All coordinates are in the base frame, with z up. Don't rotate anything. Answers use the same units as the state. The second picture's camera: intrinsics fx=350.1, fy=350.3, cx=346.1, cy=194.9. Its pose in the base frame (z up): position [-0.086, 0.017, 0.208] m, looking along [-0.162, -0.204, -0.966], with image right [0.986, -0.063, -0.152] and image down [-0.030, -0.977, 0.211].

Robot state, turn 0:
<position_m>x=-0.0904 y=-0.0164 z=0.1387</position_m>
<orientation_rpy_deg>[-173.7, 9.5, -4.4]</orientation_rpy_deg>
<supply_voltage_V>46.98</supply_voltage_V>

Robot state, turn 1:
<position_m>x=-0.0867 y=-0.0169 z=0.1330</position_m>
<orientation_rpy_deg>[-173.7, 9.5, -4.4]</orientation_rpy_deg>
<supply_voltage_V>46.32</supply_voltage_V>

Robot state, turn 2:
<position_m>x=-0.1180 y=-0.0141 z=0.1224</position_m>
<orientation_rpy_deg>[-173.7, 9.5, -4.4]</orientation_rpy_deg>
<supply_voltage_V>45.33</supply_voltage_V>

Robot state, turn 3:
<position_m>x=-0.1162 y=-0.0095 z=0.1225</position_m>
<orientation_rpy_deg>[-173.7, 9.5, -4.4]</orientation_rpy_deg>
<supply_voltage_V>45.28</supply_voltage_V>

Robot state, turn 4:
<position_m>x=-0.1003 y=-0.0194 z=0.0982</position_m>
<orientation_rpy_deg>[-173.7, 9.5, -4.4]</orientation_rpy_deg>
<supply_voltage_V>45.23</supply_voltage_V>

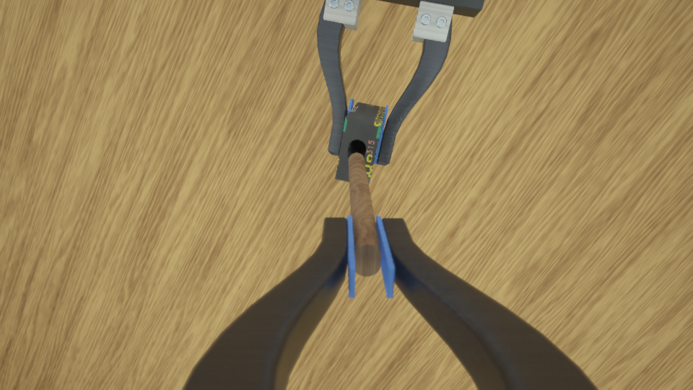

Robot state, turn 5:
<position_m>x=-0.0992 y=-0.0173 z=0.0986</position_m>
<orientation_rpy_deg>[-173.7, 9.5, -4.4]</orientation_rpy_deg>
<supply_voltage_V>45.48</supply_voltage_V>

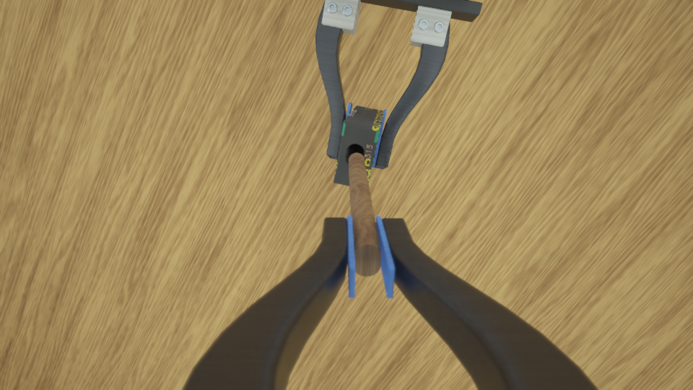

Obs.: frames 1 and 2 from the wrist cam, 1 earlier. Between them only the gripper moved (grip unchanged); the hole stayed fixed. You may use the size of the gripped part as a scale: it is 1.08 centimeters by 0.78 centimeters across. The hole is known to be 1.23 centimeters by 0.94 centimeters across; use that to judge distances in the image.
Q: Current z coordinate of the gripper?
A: 0.0986
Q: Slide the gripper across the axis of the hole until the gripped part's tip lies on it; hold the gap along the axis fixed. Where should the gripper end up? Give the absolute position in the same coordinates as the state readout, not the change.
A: x=-0.1009 y=-0.0156 z=0.0989
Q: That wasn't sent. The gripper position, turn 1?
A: x=-0.0867 y=-0.0169 z=0.1330
